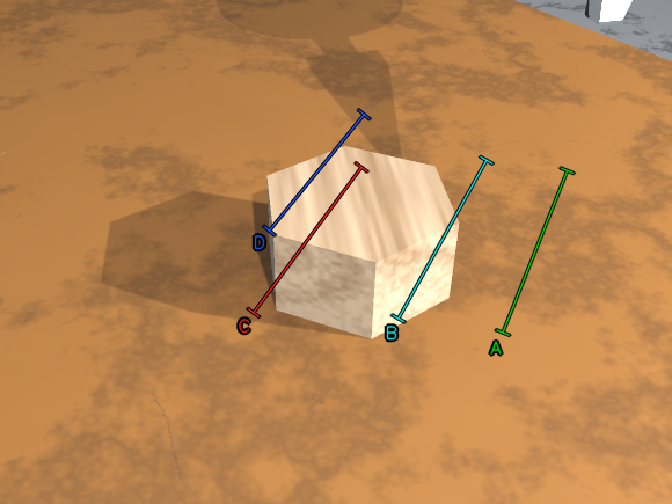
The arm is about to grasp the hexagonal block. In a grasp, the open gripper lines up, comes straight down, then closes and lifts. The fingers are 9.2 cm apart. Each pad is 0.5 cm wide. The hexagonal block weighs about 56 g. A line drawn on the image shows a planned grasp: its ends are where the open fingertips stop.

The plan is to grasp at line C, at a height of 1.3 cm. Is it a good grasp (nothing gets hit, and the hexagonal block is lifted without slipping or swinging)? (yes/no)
yes
